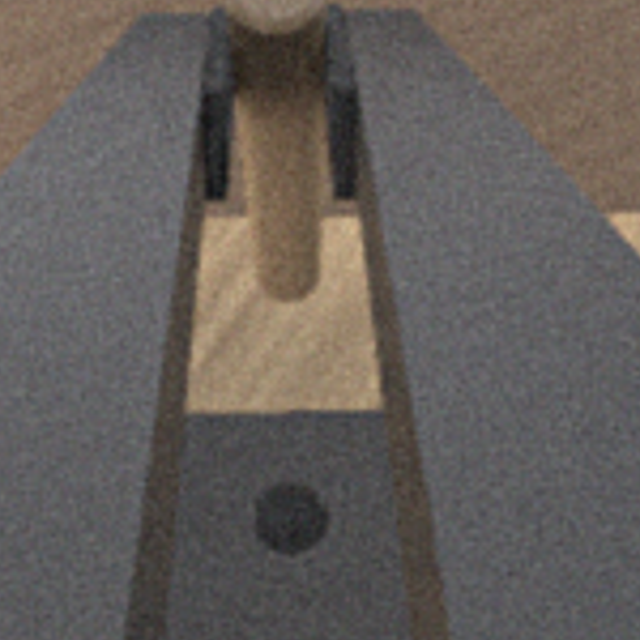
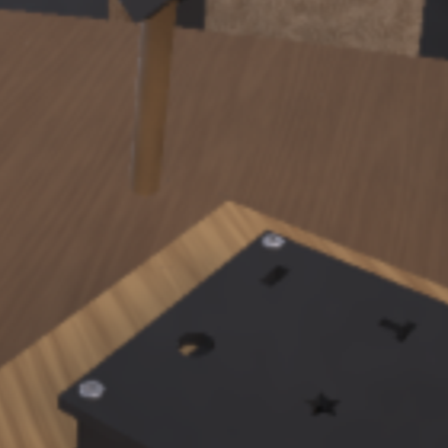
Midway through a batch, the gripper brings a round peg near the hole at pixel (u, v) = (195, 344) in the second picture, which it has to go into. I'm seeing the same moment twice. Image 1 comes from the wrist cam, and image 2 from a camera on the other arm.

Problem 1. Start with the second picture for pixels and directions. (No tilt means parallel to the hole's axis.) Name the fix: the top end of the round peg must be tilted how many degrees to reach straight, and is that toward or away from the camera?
4 degrees away from the camera
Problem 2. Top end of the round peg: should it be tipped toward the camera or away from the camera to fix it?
away
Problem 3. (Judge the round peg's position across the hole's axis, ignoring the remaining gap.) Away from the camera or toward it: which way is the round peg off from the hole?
away
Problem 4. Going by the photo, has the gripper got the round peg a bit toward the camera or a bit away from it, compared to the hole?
A bit away from the camera, 9.0 mm.
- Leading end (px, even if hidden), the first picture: (288, 272)
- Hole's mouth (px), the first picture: (290, 518)
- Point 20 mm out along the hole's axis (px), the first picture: (290, 466)
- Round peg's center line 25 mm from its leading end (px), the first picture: (284, 184)
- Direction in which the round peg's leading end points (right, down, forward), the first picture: [0.03, 0.41, 0.91]
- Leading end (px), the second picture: (143, 188)
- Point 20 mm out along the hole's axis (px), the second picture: (197, 275)
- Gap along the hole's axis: 37.3 mm
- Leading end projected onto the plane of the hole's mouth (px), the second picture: (145, 319)
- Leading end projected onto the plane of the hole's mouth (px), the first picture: (289, 398)
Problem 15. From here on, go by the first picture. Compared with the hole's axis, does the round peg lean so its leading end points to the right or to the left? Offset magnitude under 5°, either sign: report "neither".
neither
